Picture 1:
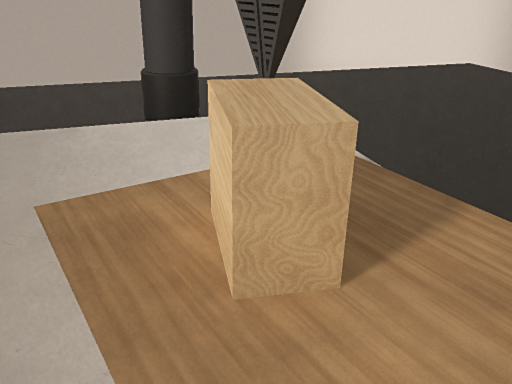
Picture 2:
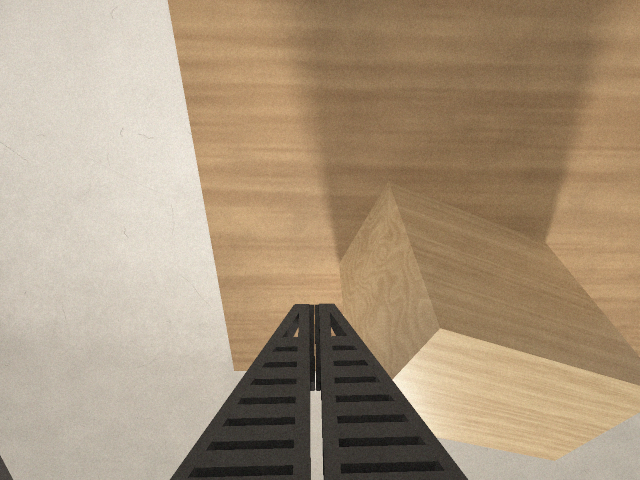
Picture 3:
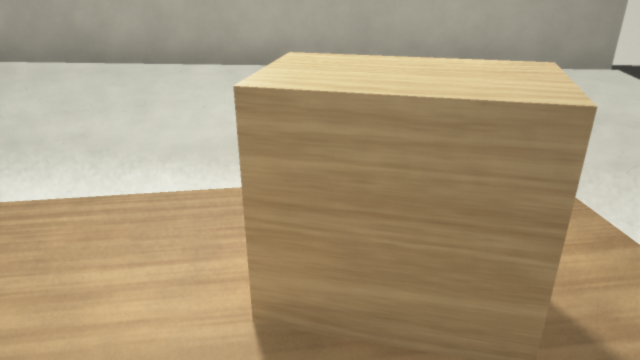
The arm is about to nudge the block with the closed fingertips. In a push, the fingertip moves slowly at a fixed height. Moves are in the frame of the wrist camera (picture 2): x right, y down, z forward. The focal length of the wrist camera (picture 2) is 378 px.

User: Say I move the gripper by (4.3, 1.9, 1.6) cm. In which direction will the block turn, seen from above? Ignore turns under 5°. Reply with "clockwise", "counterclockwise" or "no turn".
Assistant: no turn

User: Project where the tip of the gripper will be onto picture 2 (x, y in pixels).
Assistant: (437, 354)

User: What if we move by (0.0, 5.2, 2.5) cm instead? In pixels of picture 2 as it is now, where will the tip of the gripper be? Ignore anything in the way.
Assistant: (315, 433)
